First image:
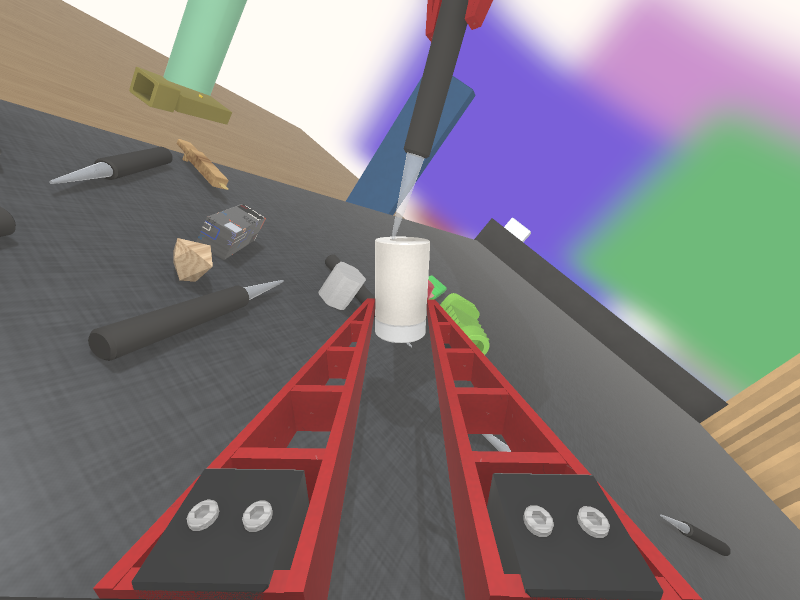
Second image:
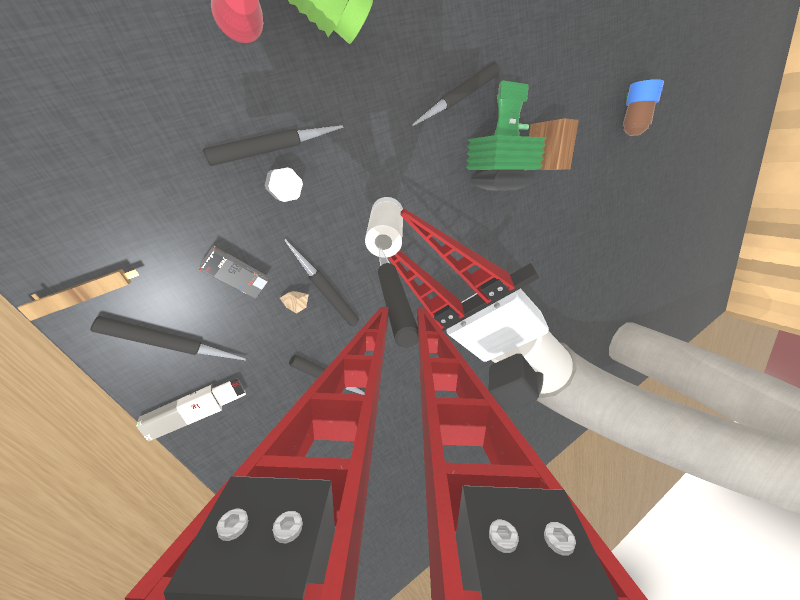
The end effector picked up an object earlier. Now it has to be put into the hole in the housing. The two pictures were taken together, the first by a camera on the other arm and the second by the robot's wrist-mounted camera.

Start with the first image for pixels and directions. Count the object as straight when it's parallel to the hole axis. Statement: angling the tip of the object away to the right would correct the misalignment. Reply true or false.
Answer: true

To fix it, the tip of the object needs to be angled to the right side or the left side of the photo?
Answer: It needs to be angled to the right side.

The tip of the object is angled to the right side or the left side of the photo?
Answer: It is angled to the left side.

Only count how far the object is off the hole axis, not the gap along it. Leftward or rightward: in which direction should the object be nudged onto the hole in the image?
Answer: Rightward

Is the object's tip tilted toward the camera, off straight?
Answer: No.

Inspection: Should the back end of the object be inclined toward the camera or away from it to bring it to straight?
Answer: The back end should be inclined 2° away from the camera.

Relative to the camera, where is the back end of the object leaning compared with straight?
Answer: Toward the camera
